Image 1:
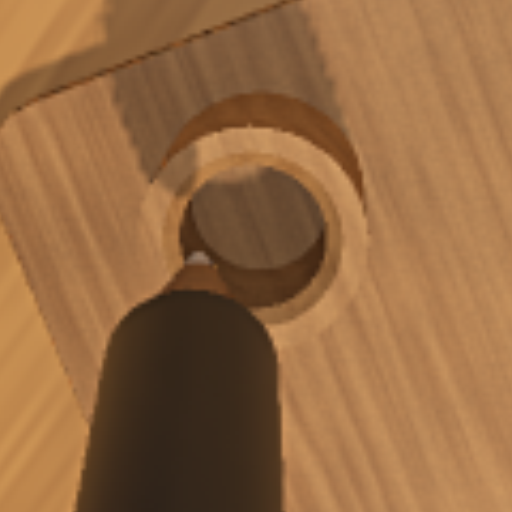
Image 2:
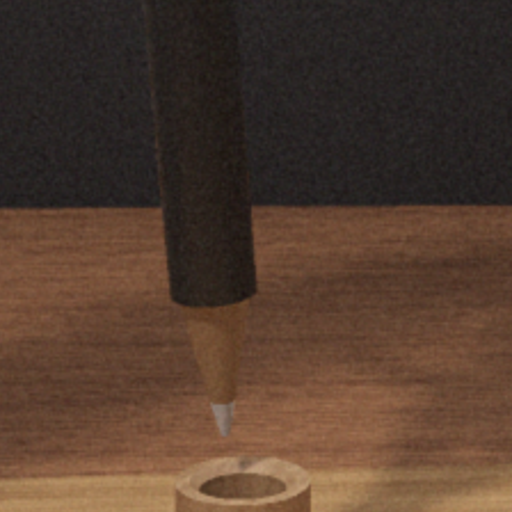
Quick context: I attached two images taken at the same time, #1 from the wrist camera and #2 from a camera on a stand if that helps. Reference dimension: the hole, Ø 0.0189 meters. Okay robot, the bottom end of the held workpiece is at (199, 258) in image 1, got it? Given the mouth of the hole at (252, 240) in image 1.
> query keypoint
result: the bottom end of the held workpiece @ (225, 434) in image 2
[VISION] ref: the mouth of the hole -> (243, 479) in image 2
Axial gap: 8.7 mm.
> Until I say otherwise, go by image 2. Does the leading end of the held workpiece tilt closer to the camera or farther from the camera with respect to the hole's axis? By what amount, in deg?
Farther, 6°

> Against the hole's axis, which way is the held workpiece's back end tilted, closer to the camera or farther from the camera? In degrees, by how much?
Closer, 6°

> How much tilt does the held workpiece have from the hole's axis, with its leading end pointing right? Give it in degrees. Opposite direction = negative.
4

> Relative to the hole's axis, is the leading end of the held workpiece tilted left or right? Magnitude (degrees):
Right, 4°

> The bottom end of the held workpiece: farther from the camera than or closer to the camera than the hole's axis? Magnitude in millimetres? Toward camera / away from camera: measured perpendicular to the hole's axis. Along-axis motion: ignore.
Farther, 4.8 mm
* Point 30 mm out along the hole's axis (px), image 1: (240, 303)
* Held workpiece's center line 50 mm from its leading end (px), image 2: (207, 215)
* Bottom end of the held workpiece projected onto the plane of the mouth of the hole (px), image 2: (225, 472)
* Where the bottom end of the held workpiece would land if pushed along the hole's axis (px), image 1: (204, 242)
